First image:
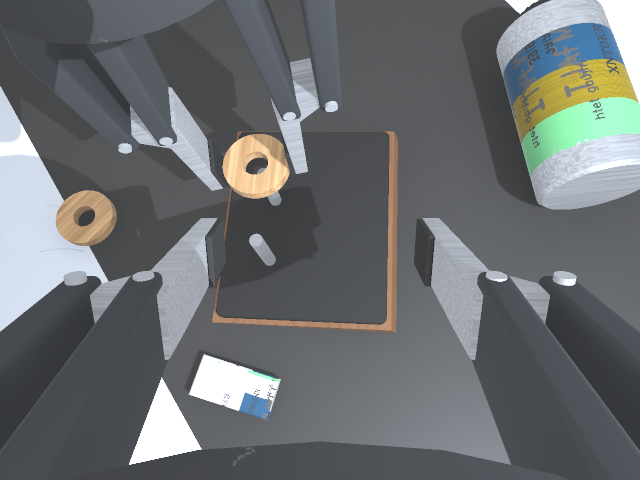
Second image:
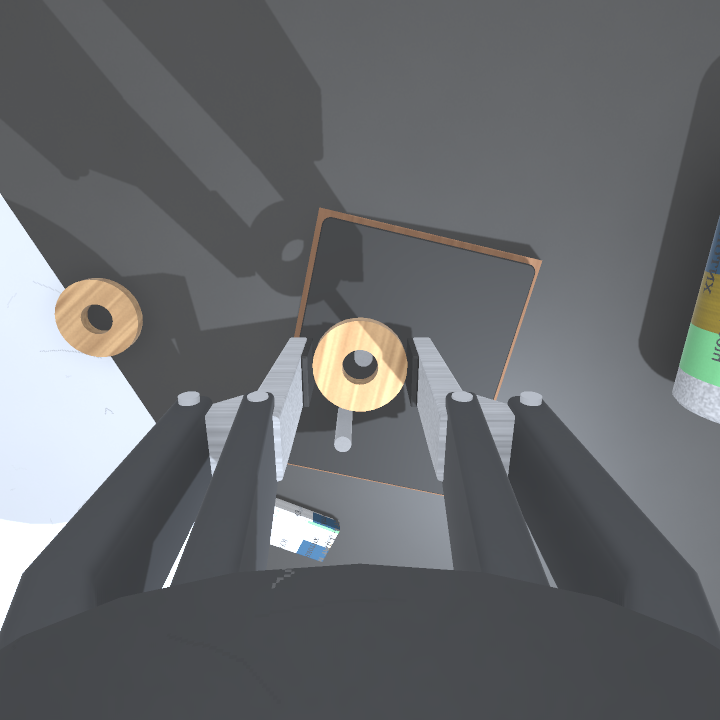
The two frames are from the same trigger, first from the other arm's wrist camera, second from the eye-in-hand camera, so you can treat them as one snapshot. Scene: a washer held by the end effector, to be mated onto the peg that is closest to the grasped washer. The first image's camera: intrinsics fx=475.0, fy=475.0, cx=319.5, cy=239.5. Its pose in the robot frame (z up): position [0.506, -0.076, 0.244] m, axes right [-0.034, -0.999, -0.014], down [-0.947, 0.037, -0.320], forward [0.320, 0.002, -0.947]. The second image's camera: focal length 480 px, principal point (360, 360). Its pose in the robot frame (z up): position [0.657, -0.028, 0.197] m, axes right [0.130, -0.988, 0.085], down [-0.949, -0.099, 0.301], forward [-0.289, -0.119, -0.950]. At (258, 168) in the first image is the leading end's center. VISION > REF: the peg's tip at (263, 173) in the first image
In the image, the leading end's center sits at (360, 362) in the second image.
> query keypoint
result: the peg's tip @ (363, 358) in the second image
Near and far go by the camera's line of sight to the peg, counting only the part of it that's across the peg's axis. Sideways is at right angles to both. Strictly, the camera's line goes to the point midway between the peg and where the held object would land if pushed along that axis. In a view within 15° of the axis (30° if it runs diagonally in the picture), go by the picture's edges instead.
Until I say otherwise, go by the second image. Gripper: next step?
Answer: It's lined up and straight, so push it straight on.
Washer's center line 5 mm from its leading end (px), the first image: (255, 163)
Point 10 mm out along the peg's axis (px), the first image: (258, 163)
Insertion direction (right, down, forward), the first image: [0.10, 0.32, 0.94]
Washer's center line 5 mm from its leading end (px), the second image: (360, 366)
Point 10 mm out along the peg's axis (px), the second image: (363, 366)
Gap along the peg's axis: 5.5 mm
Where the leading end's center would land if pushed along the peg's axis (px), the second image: (360, 357)
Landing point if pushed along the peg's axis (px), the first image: (260, 174)
